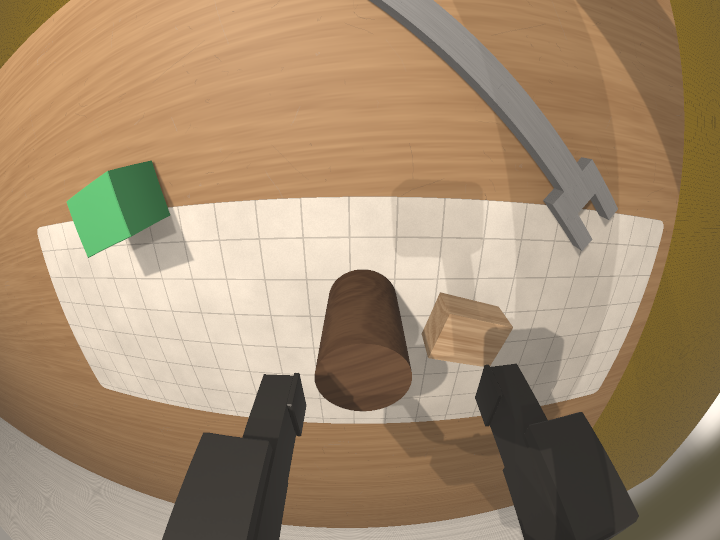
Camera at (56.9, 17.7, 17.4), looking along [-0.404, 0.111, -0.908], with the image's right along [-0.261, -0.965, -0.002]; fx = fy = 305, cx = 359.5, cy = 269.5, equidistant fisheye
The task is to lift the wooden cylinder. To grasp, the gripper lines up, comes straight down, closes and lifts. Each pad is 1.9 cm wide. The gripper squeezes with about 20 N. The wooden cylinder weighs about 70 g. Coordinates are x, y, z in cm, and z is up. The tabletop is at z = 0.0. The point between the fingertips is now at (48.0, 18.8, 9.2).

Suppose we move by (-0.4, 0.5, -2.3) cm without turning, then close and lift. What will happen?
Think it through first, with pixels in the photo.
Open fingertips: (303, 360) and (454, 355)
Their height above the table: 6.8 cm
Way in: clear.
The fingers overlap it by 0.6 cm from their tips.
Width at the pads: 4.5 cm
Once gripped, the pads press on it head-on.
Weight: about 70 g
Center of mass: (362, 333), 0.8 cm horizontally from the middle of where it's gripped
The pads can hold that.
Answer: It's held firmly, and lifts cleanly.

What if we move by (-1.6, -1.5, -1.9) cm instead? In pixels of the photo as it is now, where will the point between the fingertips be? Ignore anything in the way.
(428, 374)

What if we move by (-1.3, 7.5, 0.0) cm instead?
(242, 426)

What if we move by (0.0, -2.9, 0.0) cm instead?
(466, 371)

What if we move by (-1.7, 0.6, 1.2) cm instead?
(390, 439)

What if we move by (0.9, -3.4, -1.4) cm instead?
(467, 328)

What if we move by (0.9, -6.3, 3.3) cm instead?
(588, 388)

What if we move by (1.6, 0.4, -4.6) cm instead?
(369, 298)

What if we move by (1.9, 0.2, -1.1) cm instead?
(376, 336)
